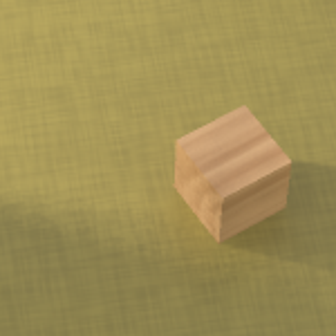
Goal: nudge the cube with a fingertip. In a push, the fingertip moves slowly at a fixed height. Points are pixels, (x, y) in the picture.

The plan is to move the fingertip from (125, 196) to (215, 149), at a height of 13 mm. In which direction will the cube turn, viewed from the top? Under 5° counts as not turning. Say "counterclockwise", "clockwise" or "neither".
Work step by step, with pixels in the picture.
In the picture, it goes mostly right.
The center of mass is at (231, 174).
The push's line passes above the center of mass.
Pushing right, above the center of mass, turns it clockwise.
Answer: clockwise
